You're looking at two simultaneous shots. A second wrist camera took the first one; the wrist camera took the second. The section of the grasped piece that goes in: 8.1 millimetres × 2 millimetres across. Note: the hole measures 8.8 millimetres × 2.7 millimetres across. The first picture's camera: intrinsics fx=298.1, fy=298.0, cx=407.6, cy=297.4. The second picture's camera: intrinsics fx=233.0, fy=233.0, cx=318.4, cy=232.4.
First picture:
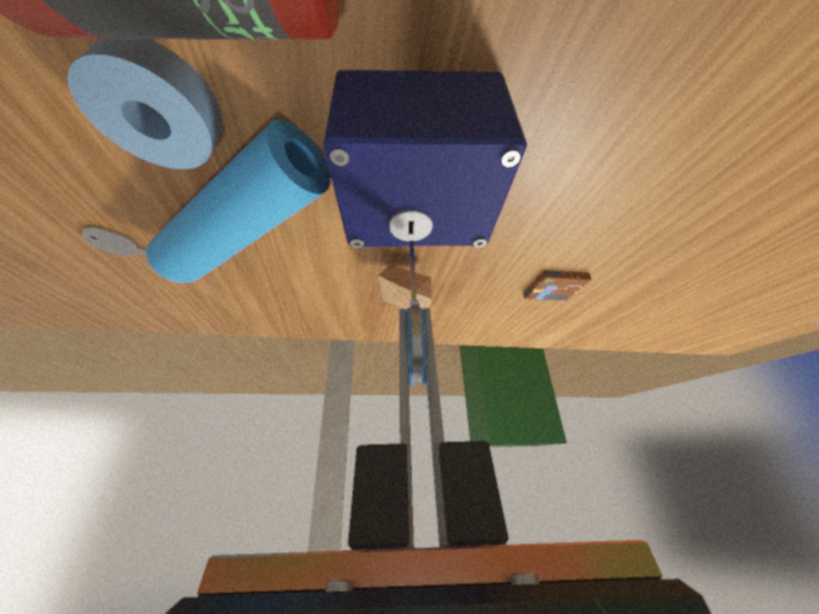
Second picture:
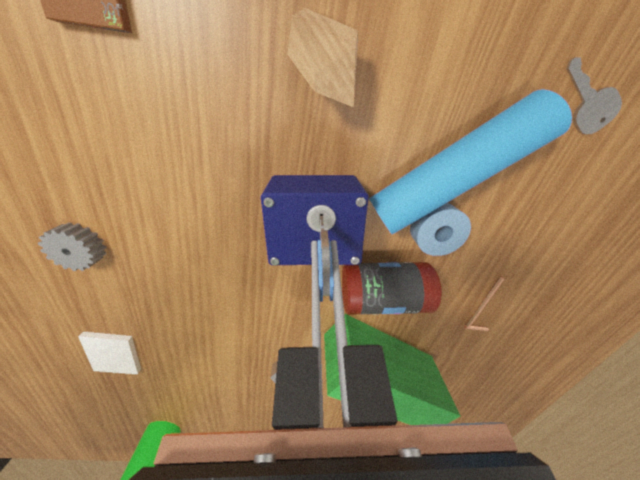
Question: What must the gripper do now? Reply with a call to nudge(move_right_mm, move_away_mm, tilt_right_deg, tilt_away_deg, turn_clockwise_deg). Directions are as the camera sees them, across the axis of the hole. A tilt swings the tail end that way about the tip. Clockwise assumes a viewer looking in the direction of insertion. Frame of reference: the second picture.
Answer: nudge(-0.2, 2.6, 0, 0, 2)
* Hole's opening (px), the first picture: (411, 227)
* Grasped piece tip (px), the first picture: (411, 241)
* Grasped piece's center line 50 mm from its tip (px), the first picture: (415, 347)
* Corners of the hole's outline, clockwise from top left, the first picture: (408, 220), (414, 220), (413, 234), (407, 234)
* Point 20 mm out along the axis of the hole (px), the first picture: (412, 264)
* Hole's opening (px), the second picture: (321, 219)
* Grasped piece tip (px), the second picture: (321, 219)
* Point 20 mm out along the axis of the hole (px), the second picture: (322, 233)
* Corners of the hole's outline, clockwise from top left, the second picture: (319, 213), (323, 213), (323, 225), (319, 225)
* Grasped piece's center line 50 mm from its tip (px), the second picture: (325, 265)
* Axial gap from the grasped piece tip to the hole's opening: 5 mm
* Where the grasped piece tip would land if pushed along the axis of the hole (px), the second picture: (321, 215)
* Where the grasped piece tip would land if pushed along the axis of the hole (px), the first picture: (410, 231)
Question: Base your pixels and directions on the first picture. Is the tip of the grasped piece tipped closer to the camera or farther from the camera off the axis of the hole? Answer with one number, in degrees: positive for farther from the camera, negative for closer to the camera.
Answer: 0
